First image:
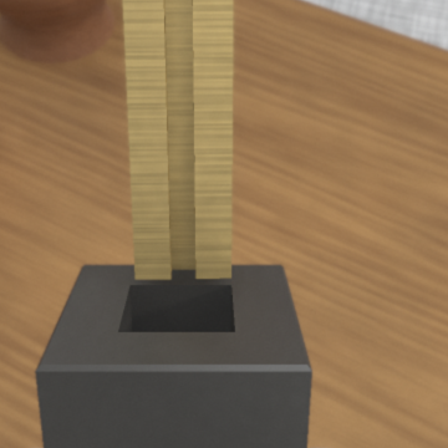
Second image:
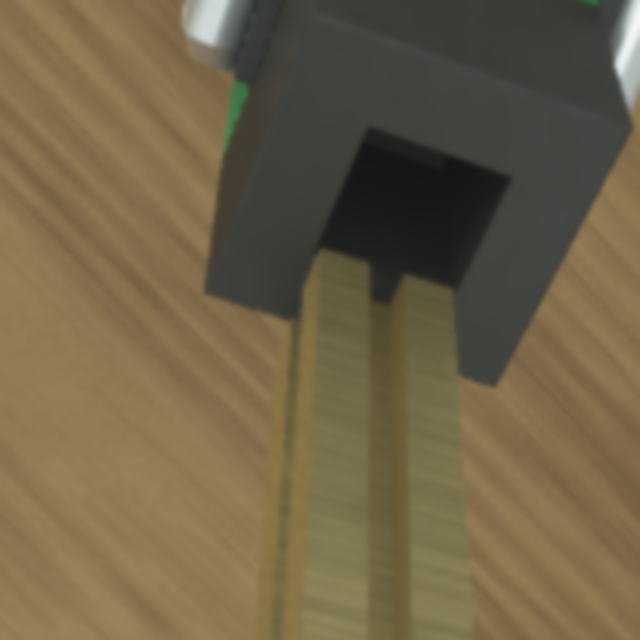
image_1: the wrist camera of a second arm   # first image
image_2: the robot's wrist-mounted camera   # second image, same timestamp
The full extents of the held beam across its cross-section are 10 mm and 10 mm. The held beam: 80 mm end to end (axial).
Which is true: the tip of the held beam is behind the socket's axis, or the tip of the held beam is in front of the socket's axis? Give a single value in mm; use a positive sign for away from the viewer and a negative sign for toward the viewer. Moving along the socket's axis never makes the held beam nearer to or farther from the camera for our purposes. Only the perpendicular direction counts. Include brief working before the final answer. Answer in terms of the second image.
The second image: tip at (362, 323), socket at (411, 216)
The first image: tip at (183, 262), socket at (178, 307)
Let g be the gap along the axis, d the offset away from the second image's camera, and s the offset to the right in the second image
s ≈ -3.7 mm
In the second image it looks 7.5 mm out along the axis: 0.49 g + 0.87 d + 0.03 s = 7.5
In the first image it looks 4.9 mm out along the axis: 0.9 g + 0.41 d - 0.15 s = 4.9
Solving: g = 1.1 mm, d = 8.1 mm
So: 8.1
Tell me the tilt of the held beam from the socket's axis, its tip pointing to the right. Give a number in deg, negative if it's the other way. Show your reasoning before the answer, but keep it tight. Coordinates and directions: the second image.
Tip at (362, 323)
30 mm back along its center line: (359, 619)
If it were straight, that would be at (363, 606)
The difference has a component of 4.4 px to the left
At about 17.06 px/mm, that's 4.4 / 17.06 = 0.3 mm
Its back end leans asin(0.3 / 30) = 1° that way, so its tip points to the right
So: 1
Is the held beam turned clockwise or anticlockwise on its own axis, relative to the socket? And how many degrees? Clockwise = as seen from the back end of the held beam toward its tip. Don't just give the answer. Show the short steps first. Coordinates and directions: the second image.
Across its tip, its midline runs from (297, 304) to (427, 343)
Matched to the socket, that would run from (298, 302) to (426, 344)
So it's rolled about 1° anticlockwise
So: Anticlockwise, 1°
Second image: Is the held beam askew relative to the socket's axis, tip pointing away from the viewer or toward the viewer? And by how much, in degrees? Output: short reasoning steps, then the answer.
If it were straight, the held beam would be seen about 33° from end-on
It's seen about 35° from end-on
Its back end leans 35 - 33 = 2° away from the viewer, so its tip points toward the viewer
So: Toward, 2°
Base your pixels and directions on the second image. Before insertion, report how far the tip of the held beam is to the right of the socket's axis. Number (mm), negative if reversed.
-3.7
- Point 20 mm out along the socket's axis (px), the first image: (175, 102)
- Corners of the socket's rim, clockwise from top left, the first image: (130, 285), (231, 285), (235, 332), (117, 332)
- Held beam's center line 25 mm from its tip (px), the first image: (179, 22)
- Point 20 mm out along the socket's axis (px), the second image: (419, 380)
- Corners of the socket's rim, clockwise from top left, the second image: (367, 125), (513, 176), (452, 301), (312, 254)
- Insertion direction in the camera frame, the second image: [0.00, -0.60, 0.80]
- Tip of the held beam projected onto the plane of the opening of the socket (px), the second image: (362, 314)
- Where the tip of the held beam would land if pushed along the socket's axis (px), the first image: (183, 272)
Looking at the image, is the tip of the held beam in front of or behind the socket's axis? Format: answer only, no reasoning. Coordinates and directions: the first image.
Behind
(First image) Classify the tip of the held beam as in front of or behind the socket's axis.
Behind
